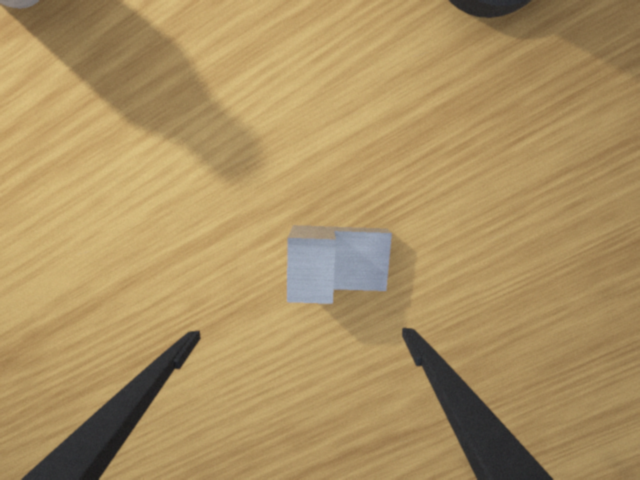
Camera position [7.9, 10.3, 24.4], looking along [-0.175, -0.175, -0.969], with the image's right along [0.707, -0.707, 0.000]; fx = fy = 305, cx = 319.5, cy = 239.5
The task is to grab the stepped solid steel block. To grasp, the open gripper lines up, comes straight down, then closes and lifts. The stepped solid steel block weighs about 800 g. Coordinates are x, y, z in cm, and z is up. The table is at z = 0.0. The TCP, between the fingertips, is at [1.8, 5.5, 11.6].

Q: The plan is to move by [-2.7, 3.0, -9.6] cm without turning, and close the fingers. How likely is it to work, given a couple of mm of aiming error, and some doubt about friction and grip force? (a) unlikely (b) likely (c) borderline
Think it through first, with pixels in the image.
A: Open fingertips: [195, 264] and [317, 262]
Their height above the table: 2.0 cm
Way in: a finger hits the stepped solid steel block at [319, 270].
Answer: a

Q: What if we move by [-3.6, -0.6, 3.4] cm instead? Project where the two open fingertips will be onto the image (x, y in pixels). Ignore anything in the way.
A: [119, 450] and [362, 447]

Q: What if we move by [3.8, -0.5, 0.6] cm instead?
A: [260, 293] and [480, 290]

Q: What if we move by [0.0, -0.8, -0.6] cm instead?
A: [218, 337] and [409, 335]

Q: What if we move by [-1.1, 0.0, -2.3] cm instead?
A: [204, 323] and [376, 321]

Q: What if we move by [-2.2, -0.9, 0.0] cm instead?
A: [186, 375] and [379, 372]

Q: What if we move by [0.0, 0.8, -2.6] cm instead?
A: [207, 298] and [379, 296]

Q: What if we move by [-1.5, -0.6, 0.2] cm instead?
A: [187, 364] and [386, 361]

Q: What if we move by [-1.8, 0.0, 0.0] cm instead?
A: [176, 358] and [372, 355]
